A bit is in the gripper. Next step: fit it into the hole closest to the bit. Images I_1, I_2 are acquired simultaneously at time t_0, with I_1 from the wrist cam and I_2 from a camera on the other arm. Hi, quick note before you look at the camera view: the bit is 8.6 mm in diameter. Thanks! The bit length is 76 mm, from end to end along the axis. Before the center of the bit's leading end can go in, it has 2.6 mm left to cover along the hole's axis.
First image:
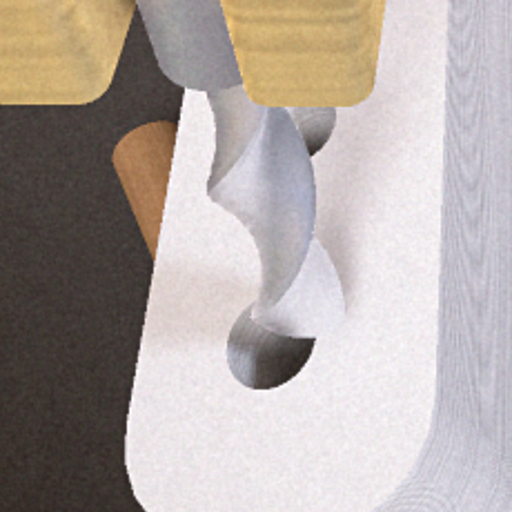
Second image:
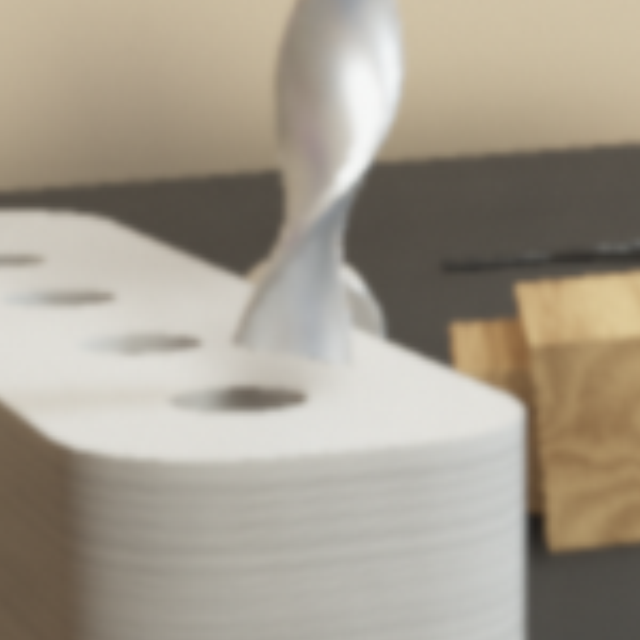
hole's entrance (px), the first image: (271, 340)
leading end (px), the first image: (301, 318)
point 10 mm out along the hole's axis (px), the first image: (226, 307)
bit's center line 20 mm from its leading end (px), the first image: (268, 209)
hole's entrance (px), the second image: (238, 399)
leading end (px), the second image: (292, 355)
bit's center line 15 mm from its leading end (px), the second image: (327, 143)
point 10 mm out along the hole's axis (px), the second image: (234, 254)
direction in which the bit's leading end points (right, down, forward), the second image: [-0.15, 0.99, -0.03]
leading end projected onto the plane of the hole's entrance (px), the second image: (293, 392)
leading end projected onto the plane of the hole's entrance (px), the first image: (311, 326)

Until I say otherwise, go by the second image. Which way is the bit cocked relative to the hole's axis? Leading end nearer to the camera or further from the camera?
nearer

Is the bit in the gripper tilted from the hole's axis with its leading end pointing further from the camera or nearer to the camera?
nearer

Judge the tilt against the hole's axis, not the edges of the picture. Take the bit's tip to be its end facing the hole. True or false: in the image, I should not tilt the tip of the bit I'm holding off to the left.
True

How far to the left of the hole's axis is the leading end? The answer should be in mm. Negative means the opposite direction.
-3.6

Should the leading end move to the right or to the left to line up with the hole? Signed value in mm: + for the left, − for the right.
3.6

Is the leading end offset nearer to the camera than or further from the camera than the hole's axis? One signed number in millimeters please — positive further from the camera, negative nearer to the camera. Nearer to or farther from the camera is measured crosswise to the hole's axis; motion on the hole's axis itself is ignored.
2.2

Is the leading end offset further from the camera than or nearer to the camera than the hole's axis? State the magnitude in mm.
2.2 mm further

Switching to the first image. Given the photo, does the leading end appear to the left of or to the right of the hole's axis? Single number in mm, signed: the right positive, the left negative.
4.1

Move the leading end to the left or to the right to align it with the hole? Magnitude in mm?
4.1 mm left
